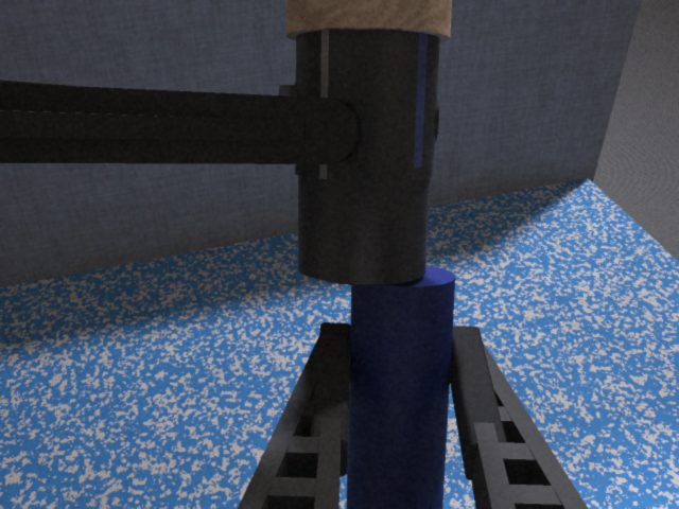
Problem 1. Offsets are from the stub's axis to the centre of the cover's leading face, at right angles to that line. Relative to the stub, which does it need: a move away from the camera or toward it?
away
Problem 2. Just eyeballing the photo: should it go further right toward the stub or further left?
It should go further right.
